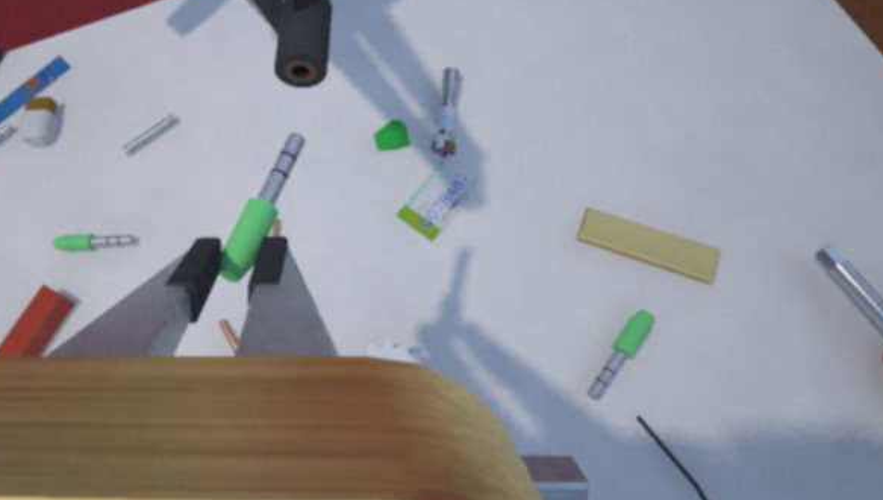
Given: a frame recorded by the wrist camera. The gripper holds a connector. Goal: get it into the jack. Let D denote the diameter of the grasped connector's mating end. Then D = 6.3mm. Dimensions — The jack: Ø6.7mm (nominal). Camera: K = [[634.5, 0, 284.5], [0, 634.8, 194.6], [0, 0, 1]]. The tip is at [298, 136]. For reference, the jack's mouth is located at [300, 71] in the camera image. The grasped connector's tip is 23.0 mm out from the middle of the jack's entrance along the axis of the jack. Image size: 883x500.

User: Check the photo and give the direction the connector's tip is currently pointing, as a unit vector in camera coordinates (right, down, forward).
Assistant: [0.39, -0.80, 0.45]
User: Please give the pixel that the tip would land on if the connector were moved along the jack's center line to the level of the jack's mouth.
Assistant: [303, 84]
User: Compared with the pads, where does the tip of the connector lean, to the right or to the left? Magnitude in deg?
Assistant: right, 22°
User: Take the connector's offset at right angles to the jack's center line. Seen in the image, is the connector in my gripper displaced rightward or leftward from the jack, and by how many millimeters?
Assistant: Rightward, 1.5 mm
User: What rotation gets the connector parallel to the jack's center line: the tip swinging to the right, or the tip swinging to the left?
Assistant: left
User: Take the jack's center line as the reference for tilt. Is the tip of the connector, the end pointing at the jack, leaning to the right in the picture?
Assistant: Yes
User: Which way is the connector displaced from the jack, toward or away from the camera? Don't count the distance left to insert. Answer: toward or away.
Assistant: away
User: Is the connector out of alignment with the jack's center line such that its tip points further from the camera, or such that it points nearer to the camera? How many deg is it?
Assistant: nearer, 1°
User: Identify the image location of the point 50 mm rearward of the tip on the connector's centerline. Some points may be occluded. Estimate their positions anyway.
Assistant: [237, 259]
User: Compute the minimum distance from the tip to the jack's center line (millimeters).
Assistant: 7.1 mm
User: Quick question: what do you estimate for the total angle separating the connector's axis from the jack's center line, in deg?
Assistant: 18°
